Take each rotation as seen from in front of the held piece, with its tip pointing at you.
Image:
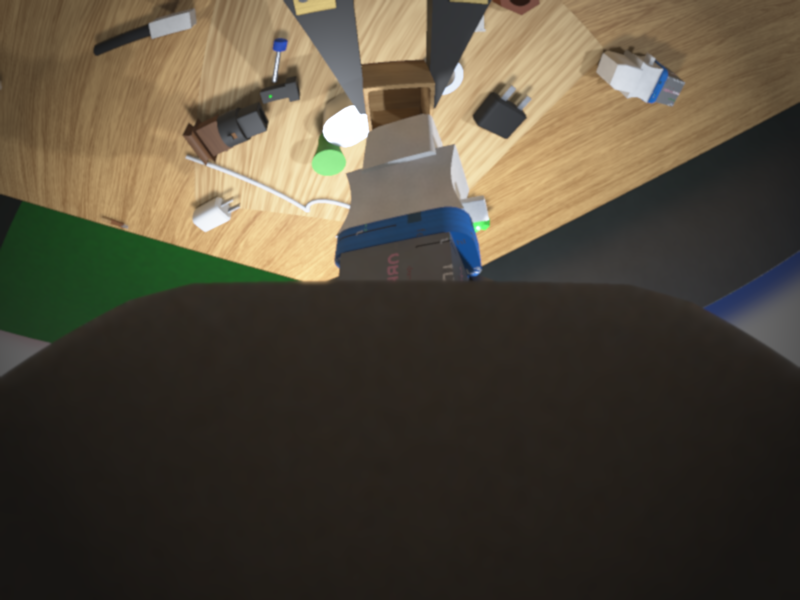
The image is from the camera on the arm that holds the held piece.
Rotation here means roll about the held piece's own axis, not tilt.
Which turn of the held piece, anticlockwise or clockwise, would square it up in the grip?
Anticlockwise
